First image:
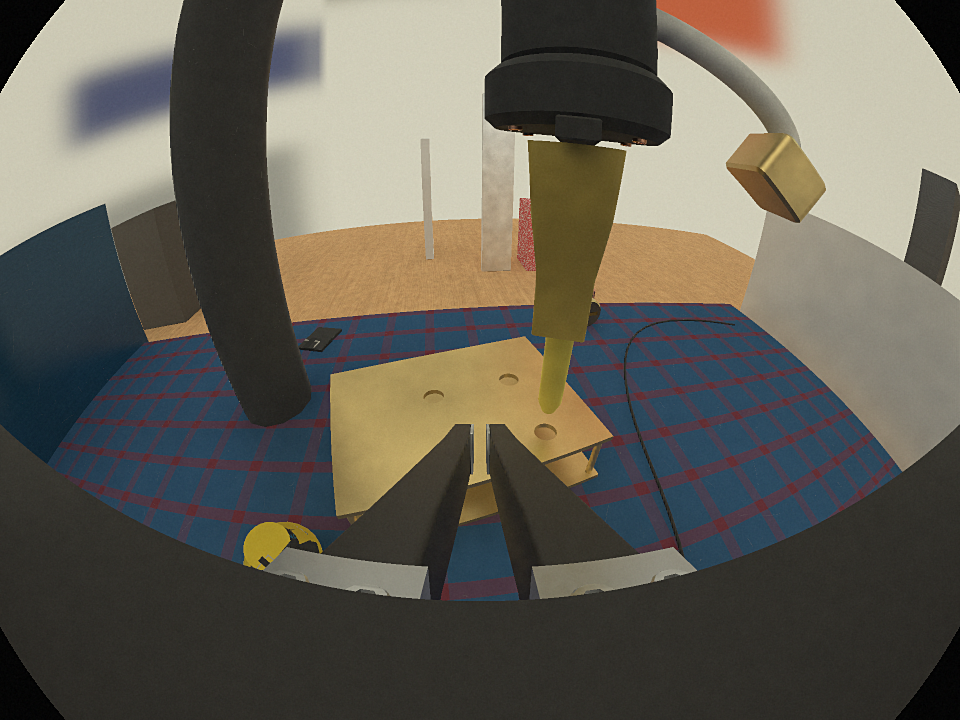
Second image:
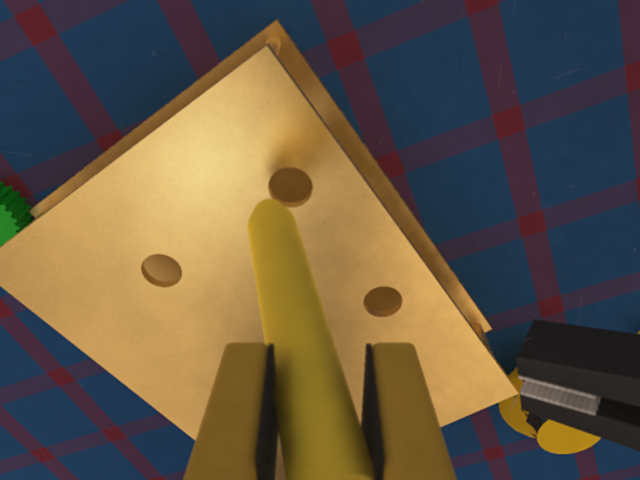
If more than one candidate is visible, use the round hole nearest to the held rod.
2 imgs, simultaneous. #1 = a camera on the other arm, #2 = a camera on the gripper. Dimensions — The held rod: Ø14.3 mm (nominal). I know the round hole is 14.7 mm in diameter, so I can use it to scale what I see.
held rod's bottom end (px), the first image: (548, 408)
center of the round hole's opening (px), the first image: (545, 431)
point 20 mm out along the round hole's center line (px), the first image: (549, 408)
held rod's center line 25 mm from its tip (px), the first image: (553, 381)
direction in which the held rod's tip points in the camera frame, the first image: [0.05, 0.70, 0.71]
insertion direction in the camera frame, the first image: [0.00, 0.82, 0.57]
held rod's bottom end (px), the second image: (268, 212)
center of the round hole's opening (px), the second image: (290, 187)
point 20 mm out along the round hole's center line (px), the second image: (287, 217)
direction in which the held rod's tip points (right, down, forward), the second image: [-0.19, -0.52, 0.84]
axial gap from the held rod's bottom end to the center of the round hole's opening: 15.0 mm
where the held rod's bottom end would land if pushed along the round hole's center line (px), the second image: (272, 190)
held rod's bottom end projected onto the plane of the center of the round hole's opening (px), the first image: (545, 425)

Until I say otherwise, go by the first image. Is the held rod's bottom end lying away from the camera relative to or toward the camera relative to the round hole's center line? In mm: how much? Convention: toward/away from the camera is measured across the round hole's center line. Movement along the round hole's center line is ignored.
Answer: 6.0 mm away

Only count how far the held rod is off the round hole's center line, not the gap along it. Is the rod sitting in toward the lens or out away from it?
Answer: out

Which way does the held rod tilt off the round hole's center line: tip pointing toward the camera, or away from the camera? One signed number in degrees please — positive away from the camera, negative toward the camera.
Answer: +11.0

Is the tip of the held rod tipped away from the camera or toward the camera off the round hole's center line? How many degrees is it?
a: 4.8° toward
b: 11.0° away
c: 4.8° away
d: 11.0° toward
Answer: b

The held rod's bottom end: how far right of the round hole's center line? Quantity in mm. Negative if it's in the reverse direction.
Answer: -0.9

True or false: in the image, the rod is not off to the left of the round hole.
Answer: False
